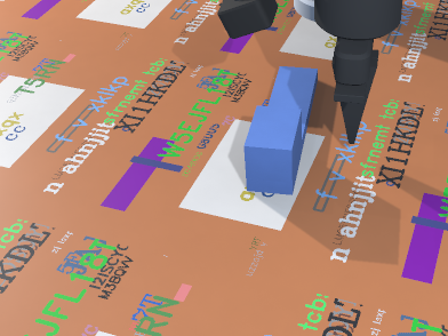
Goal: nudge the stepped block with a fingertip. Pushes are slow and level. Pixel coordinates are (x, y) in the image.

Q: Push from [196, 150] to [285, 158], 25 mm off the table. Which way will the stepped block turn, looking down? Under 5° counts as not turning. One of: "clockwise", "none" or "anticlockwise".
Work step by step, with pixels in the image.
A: In the image, it goes mostly right.
The center of mass is at [280, 132]. Projected to the push's height, it's at [280, 123].
The push's line passes below the center of mass.
Pushing right, below the center of mass, turns it counterclockwise.
Answer: anticlockwise
